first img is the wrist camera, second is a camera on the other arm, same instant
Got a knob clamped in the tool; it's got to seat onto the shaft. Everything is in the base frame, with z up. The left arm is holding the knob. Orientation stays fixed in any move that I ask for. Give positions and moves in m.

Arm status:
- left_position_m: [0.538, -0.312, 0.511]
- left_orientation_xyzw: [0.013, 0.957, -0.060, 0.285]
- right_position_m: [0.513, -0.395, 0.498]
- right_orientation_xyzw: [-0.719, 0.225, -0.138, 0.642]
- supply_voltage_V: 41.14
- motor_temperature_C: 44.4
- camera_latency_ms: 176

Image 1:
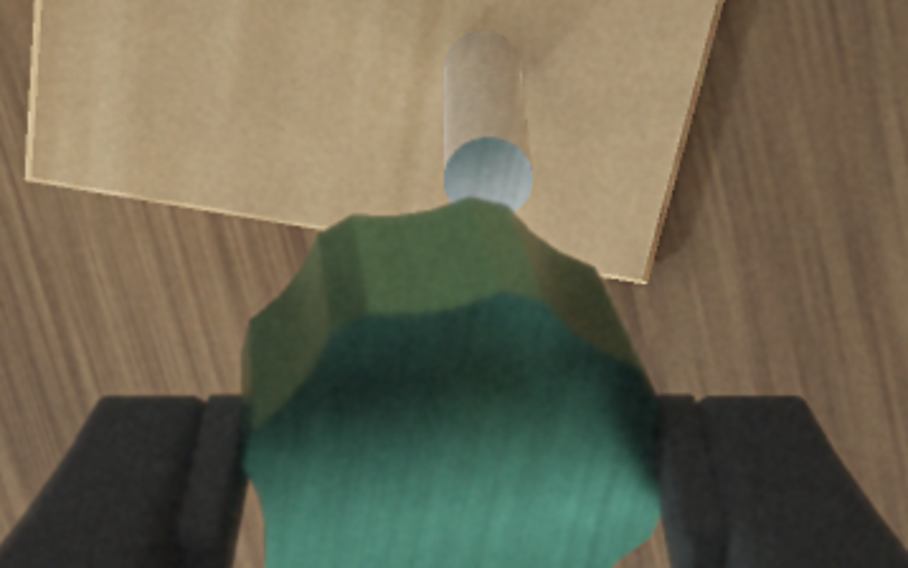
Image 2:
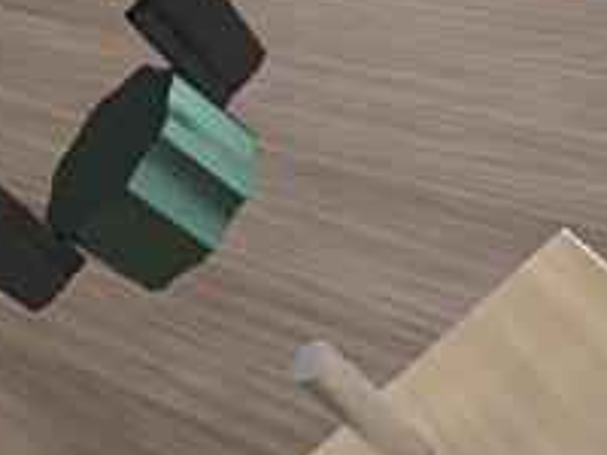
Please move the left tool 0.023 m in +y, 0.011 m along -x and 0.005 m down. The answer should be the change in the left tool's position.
[-0.011, 0.023, -0.005]
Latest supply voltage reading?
41.14 V
